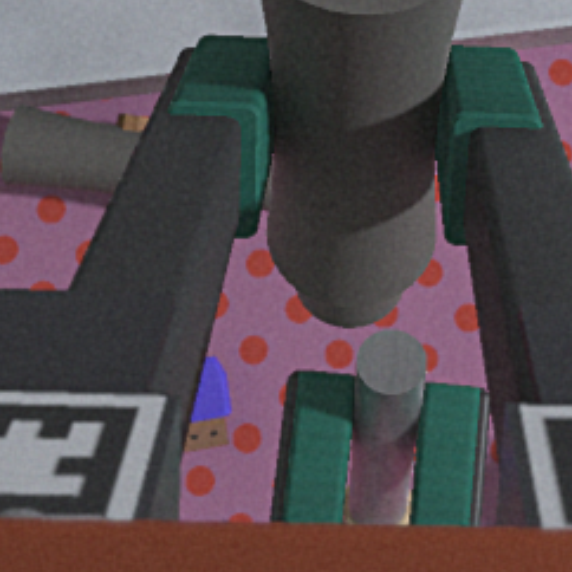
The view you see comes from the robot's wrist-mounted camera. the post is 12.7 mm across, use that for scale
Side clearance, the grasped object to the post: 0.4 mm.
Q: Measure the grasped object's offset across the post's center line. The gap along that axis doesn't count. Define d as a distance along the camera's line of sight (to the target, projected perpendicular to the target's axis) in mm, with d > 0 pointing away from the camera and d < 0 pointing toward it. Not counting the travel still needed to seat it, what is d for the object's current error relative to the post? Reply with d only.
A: -1.0

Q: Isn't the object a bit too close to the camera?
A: Yes

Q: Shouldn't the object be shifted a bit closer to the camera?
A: No

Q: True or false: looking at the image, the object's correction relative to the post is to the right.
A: True

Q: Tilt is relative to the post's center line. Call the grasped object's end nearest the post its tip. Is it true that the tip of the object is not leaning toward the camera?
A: Yes
